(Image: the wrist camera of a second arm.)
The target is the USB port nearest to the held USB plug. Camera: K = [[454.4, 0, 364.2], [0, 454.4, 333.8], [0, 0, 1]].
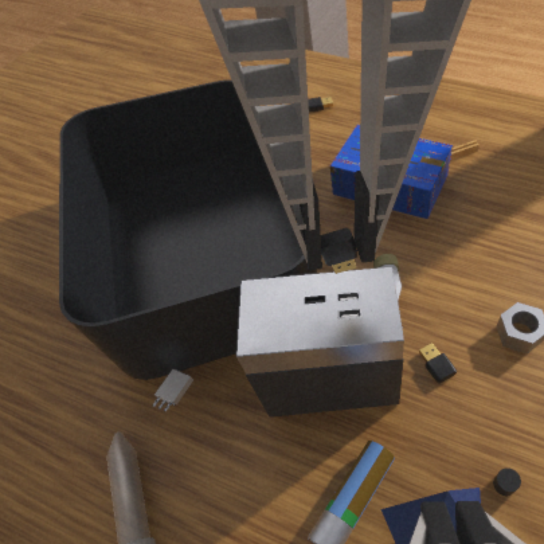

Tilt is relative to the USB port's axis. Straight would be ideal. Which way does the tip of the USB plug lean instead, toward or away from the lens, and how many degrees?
Away from the lens, 10°

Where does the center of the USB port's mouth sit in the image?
(348, 296)

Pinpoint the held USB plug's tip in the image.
(345, 267)

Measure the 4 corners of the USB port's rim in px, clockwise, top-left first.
(337, 294), (358, 292), (358, 298), (338, 300)

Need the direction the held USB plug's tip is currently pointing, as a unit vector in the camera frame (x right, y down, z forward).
[0.13, 0.35, 0.93]

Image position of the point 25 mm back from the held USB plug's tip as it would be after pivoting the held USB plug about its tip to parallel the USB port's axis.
(341, 235)

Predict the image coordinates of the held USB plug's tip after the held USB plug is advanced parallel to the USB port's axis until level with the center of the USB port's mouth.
(348, 296)

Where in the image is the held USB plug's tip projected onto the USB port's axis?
(345, 267)
